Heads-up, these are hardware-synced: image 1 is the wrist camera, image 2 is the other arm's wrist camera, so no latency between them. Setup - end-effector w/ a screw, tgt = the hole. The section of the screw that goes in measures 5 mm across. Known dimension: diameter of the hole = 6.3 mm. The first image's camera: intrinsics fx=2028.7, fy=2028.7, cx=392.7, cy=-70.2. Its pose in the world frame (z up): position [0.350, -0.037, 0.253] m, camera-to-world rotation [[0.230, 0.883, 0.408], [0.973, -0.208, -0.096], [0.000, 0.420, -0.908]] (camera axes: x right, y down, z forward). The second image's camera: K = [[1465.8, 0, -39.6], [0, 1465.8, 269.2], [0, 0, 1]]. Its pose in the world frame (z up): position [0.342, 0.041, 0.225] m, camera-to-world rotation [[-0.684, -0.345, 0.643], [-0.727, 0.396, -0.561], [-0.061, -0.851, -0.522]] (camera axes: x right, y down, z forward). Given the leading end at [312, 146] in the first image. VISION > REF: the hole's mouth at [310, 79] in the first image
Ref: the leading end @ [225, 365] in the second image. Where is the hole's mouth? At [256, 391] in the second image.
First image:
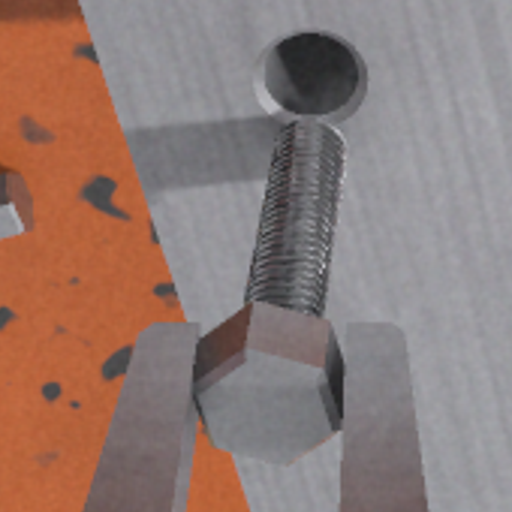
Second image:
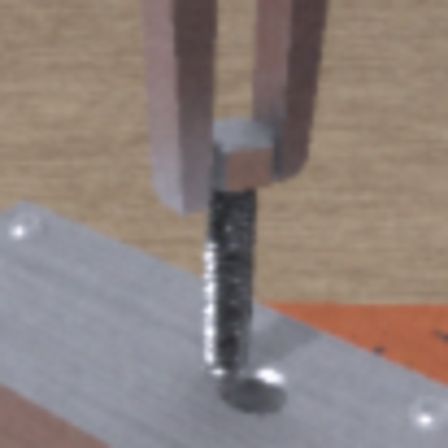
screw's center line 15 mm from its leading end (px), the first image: [286, 293]
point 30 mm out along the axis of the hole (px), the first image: [289, 360]
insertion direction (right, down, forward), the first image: [0.00, -0.42, 0.91]
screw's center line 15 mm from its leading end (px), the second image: [230, 230]
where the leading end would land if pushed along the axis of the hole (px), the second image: [225, 368]
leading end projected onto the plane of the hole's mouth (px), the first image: [312, 142]
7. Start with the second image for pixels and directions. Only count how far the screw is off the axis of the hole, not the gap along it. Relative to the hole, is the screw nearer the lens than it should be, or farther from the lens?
Farther
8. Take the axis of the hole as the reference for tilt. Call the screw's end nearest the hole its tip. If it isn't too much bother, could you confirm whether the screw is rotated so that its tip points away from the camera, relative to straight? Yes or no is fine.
No
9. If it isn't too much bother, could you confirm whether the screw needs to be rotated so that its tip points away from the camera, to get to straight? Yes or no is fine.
Yes
